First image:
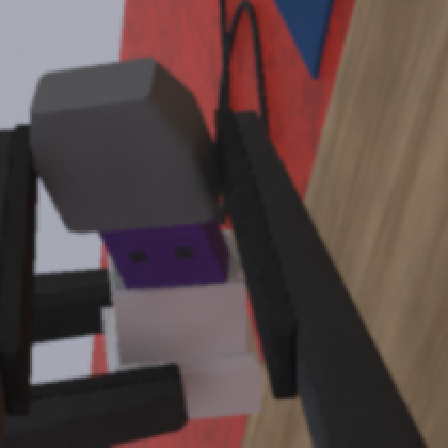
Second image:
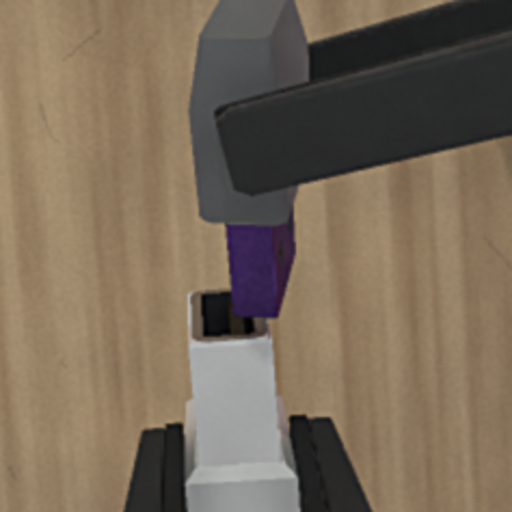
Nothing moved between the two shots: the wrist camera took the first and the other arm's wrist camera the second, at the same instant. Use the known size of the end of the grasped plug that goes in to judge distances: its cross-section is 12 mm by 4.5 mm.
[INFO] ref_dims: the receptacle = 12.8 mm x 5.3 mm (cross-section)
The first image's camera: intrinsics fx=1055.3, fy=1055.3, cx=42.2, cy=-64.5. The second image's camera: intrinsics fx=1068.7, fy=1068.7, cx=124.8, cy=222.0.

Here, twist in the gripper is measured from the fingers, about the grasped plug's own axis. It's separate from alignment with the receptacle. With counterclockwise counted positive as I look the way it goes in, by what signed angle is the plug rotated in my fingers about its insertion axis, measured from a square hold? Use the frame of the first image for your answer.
-13°
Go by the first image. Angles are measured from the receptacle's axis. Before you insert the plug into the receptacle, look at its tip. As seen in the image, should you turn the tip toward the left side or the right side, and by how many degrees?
The left side, 15 degrees
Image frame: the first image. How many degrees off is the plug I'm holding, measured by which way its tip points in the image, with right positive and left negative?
15°
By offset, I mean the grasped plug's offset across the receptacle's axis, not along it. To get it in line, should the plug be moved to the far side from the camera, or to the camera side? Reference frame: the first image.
To the far side from the camera, 4.1 mm.
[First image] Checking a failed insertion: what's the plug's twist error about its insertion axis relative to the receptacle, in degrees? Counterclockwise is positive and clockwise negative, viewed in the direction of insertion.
-15°
